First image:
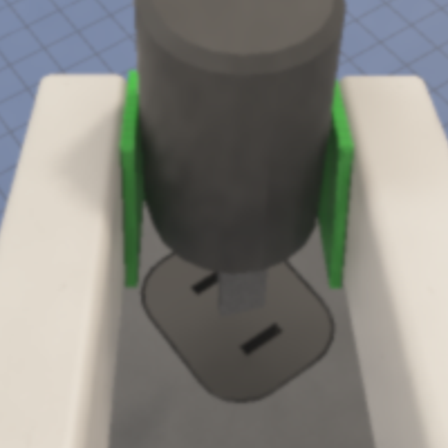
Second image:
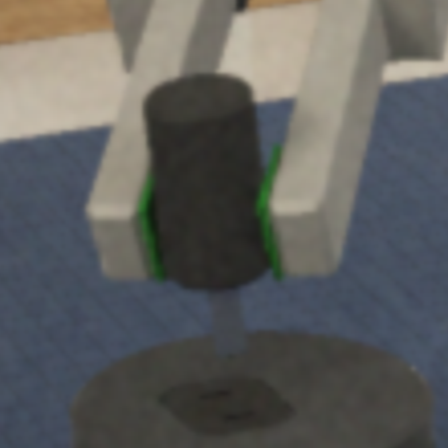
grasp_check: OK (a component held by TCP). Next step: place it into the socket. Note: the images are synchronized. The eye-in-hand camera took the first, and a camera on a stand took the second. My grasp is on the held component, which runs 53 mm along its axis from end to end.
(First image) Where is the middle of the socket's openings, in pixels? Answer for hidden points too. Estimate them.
[235, 308]
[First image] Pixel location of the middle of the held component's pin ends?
[227, 272]
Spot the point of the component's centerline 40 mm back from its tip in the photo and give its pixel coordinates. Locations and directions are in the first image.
[235, 70]
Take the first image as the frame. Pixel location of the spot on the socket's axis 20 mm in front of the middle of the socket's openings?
[230, 234]
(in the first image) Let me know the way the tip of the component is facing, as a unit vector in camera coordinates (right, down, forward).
[0.00, 0.68, 0.73]
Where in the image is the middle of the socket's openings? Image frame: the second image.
[227, 405]
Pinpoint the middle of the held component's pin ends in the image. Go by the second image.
[230, 342]
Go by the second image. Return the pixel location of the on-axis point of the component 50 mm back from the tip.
[199, 106]
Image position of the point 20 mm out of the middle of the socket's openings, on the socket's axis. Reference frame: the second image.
[223, 312]
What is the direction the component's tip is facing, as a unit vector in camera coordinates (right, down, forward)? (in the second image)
[0.12, 0.88, 0.45]
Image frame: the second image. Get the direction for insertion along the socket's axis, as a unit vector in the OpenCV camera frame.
[0.04, 0.90, 0.42]
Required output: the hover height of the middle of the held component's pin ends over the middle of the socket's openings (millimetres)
13 mm
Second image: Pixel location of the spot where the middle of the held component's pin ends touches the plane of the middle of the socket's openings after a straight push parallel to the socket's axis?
[232, 402]
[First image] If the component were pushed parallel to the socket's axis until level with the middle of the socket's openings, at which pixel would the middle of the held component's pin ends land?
[231, 318]
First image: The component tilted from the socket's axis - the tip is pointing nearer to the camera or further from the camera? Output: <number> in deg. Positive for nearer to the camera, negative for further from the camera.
3
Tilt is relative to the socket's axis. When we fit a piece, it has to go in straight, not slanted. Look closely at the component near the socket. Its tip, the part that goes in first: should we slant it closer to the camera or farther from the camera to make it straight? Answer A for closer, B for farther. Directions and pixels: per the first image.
B
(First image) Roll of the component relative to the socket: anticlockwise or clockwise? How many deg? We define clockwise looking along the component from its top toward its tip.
Clockwise, 18 deg
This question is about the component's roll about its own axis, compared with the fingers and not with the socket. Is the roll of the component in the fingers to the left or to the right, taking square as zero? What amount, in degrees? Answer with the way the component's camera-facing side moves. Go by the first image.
Right, 17 deg
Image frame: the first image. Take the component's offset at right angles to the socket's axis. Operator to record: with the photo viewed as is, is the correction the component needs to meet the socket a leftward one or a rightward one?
Rightward
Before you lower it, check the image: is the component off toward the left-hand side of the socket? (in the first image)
Yes
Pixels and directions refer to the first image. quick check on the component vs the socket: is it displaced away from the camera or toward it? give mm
toward the camera, 2 mm
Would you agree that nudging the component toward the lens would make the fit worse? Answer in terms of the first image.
Yes
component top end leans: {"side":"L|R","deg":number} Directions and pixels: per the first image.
{"side":"R","deg":4}
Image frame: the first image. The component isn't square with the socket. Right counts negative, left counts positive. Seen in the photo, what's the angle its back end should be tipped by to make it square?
4°
